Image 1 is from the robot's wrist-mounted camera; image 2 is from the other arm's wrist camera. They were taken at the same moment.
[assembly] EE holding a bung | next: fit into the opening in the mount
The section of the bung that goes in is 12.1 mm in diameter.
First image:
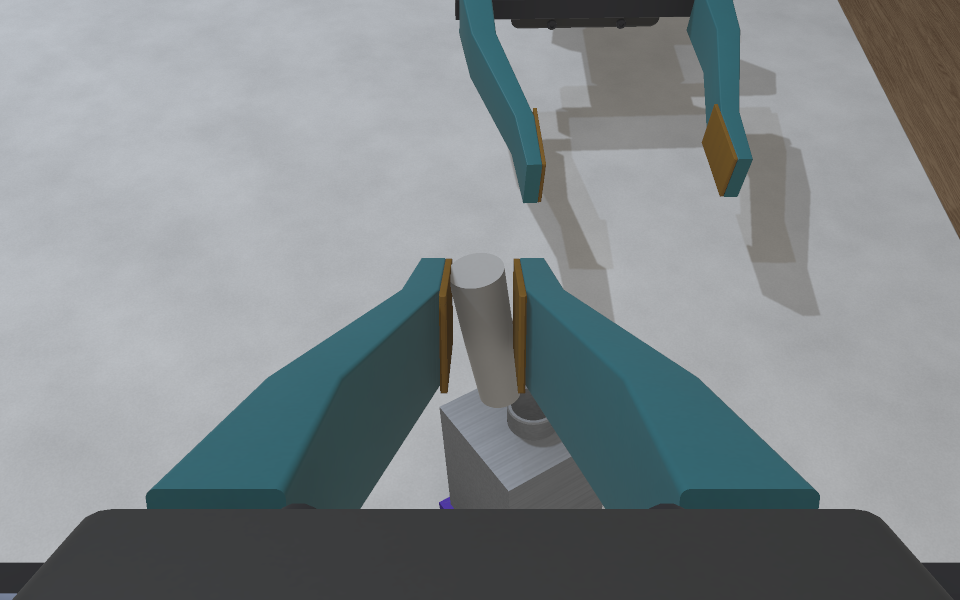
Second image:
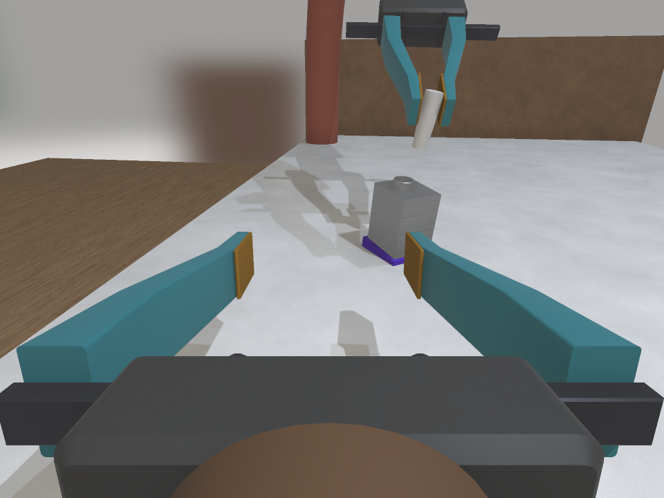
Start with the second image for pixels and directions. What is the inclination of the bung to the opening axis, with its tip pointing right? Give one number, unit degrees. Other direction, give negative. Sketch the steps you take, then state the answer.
Tip at (418, 148)
30 mm back along its center line: (431, 105)
If it were straight, that would be at (426, 104)
The difference has a component of 4.6 px right
At about 1.48 px/mm, that's 4.6 / 1.48 = 3.1 mm
Its back end leans asin(3.1 / 30) = 6° that way, so its tip points left
Answer: -6
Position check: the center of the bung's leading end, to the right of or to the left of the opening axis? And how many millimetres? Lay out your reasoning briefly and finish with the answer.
Tip at (418, 148), opening at (404, 179)
Gap along the axis ≈ 19.4 mm
Pushed straight in, it lands at (414, 173)
Its miss has a component of 9.3 px right
Scale that way ≈ 1.38 px/mm
Offset = 9.3 / 1.38 = 6.7 mm
Answer: right, 6.7 mm
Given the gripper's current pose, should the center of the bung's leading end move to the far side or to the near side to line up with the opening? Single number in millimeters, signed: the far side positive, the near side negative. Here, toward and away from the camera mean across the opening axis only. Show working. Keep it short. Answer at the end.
The second image: tip at (418, 148), opening at (404, 179)
The first image: tip at (500, 392), opening at (533, 403)
Let g be the gap along the axis, d the offset away from the second image's camera, and s the offset to the right in the second image
s ≈ 6.8 mm
In the second image it looks 23.2 mm out along the axis: 0.95 g + 0.32 d = 23.2
In the first image it looks 2.8 mm out along the axis: 0.68 g - 0.73 d + 0.08 s = 2.8
Solving: g = 19.4 mm, d = 15.0 mm
Answer: -15.0
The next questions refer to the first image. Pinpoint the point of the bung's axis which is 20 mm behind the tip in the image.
(488, 334)
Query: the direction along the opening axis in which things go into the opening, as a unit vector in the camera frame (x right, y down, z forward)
[0.05, 0.77, 0.64]
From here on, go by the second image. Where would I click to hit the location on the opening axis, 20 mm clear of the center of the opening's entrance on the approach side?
(408, 151)
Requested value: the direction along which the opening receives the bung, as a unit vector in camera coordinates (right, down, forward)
[-0.06, 0.86, 0.50]
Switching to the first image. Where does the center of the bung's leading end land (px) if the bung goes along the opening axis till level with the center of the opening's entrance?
(502, 443)
